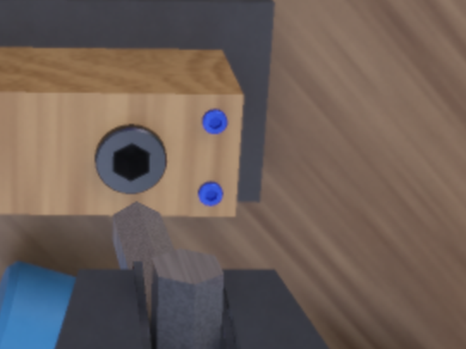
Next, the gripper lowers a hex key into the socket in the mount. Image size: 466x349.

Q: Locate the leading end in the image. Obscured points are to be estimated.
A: (135, 224)
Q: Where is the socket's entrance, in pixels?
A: (131, 162)
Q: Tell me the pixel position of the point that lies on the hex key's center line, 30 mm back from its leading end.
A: (172, 335)
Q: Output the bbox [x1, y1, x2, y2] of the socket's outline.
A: [112, 143, 150, 180]
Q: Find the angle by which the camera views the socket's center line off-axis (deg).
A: 25 degrees
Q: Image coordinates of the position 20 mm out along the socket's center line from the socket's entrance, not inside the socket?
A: (138, 209)
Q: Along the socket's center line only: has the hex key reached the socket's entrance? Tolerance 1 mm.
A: No
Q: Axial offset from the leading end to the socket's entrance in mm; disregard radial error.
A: 47.9 mm
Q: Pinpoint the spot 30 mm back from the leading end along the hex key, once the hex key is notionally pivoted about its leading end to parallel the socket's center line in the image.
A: (152, 347)
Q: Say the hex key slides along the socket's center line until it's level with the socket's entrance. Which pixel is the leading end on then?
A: (119, 105)
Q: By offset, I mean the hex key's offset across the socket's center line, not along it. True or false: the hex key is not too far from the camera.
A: True
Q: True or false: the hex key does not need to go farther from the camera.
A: False
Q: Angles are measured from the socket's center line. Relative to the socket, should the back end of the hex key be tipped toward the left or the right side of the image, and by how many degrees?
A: Toward the left side, 5 degrees
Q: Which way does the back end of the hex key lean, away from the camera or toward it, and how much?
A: Toward the camera, 2 degrees.
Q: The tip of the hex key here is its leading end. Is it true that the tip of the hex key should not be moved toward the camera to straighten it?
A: No
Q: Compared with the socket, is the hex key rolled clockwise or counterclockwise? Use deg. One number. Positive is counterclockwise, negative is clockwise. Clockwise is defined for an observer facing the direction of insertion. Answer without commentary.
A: 1
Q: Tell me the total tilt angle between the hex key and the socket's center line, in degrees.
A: 5 degrees
